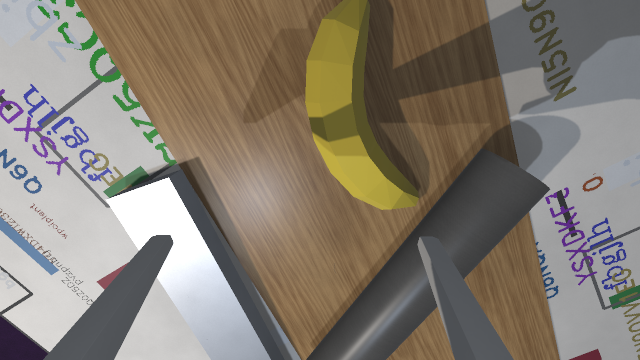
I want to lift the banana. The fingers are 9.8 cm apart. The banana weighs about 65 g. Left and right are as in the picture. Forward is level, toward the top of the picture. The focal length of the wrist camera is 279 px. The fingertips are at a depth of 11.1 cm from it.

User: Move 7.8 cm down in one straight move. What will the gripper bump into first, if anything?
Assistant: The banana
